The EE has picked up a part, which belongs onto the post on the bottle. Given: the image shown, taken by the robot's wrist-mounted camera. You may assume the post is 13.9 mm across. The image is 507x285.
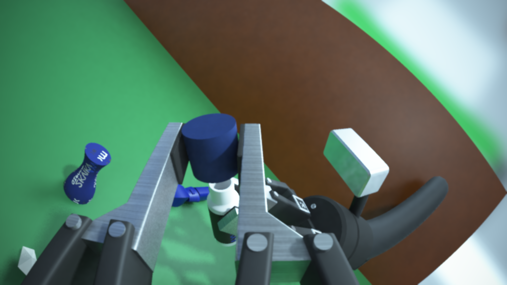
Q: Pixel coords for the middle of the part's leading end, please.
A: (217, 167)
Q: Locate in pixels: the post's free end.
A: (221, 182)
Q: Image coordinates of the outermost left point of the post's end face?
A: (208, 183)
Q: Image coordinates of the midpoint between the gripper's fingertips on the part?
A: (214, 139)
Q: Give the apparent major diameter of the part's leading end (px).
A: 49 px
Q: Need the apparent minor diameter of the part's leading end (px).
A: 29 px
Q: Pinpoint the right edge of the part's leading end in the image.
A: (241, 163)
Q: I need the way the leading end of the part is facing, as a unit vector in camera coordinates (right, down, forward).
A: [0.09, 0.85, 0.52]
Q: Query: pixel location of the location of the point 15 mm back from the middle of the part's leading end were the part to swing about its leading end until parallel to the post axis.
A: (213, 138)
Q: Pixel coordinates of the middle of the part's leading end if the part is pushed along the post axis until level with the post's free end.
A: (222, 212)
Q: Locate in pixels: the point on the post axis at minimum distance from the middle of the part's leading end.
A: (216, 137)
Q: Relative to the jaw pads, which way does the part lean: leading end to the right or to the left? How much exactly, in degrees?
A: right, 6°
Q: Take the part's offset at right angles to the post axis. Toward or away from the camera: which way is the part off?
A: Toward the camera
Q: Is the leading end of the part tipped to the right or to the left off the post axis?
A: right
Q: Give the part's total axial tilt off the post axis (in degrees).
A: 9°
